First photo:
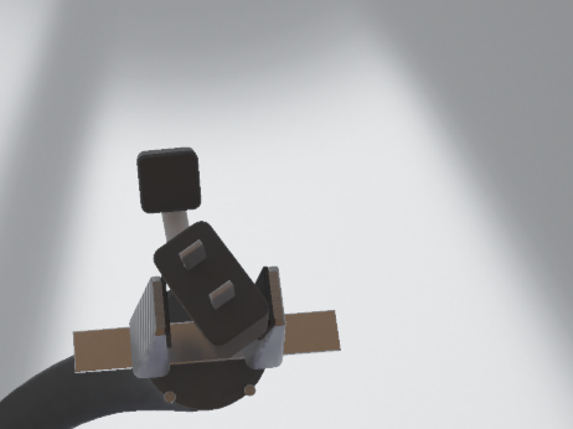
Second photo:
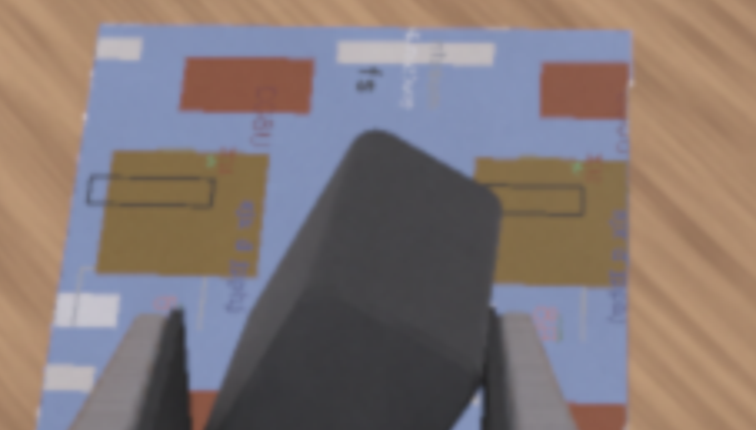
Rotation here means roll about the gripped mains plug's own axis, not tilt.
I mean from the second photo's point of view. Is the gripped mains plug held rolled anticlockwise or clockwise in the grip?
Clockwise
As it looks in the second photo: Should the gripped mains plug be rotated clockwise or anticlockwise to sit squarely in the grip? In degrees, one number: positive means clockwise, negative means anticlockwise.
-30
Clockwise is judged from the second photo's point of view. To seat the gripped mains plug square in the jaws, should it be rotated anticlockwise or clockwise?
Anticlockwise
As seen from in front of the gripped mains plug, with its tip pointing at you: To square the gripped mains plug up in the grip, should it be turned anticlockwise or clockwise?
Clockwise
